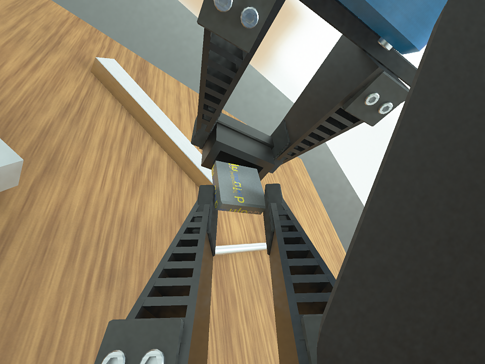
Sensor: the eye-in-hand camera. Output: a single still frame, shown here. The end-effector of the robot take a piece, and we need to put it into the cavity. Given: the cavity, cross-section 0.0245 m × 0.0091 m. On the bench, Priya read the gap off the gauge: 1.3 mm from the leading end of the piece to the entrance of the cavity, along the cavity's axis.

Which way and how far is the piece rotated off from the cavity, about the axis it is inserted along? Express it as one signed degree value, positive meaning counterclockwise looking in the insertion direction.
+6°
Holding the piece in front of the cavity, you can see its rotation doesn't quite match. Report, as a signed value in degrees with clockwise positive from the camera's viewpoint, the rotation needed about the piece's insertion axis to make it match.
+6 degrees
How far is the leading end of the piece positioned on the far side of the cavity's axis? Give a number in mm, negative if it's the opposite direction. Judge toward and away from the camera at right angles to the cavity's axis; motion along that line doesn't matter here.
0.5
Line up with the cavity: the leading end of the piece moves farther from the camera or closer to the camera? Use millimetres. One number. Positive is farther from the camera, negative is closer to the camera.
-0.5
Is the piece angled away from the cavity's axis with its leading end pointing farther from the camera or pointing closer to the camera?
closer
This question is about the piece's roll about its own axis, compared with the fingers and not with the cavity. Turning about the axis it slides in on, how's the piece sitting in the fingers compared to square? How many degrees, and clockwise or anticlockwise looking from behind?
25 degrees clockwise
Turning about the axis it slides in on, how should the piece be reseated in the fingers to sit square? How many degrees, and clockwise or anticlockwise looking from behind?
25 degrees anticlockwise
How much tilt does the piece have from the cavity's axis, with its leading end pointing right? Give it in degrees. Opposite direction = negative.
-6
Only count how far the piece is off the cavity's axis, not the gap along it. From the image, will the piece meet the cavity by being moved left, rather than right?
No
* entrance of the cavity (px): (238,165)
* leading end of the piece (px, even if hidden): (234,168)
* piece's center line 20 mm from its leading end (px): (240,200)
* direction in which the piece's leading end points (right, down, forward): [-0.17, -0.75, 0.64]
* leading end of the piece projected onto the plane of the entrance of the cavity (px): (234,166)
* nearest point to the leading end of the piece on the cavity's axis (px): (238,167)
